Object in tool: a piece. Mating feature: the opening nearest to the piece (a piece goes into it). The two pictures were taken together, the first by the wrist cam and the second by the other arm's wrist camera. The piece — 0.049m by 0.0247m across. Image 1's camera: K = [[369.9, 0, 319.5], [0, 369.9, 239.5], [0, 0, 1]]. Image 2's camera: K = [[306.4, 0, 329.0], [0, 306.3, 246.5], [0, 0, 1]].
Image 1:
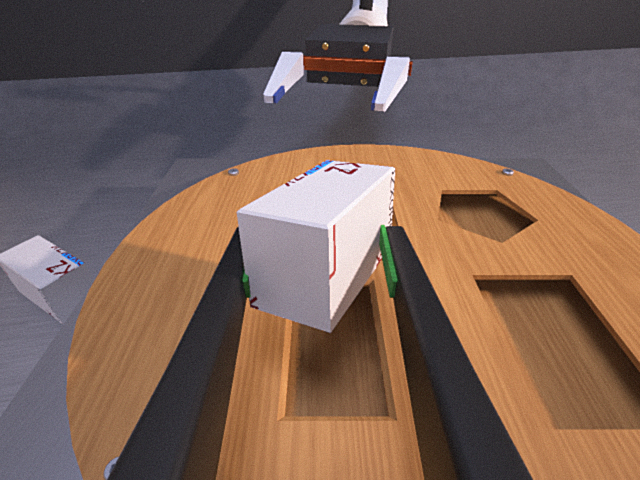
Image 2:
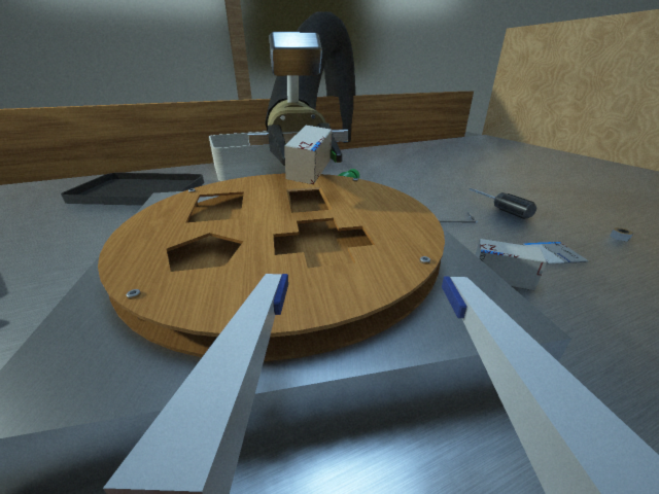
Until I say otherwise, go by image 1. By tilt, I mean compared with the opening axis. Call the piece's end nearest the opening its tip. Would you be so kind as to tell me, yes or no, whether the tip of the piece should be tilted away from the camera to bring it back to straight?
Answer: Yes
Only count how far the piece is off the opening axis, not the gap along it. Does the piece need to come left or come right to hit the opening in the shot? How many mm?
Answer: Right, 2.4 mm
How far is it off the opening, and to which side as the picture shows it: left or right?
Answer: 2.4 mm to the left
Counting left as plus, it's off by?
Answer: 2.4 mm
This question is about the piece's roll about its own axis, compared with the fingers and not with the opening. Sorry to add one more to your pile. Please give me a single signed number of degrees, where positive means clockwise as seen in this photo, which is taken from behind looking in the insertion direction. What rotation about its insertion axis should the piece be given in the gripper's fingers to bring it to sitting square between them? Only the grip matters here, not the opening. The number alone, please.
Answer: -27
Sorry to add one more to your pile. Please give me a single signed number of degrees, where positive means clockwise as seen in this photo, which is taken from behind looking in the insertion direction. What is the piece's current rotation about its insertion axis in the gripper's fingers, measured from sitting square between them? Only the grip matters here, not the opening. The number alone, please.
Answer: 27
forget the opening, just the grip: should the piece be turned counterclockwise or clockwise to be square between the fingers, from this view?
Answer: counterclockwise
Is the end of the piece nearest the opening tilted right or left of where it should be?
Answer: right
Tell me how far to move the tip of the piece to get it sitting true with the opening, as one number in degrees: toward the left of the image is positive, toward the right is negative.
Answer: 2°
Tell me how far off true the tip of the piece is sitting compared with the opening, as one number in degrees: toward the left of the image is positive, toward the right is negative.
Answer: -2°
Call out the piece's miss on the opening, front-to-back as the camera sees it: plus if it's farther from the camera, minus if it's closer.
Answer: +2.4 mm
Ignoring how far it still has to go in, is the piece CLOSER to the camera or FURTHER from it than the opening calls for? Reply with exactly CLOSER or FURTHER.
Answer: FURTHER
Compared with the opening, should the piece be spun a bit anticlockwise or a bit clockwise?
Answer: anticlockwise
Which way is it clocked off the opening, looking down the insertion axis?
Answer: Clockwise
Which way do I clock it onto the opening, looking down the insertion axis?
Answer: Counterclockwise
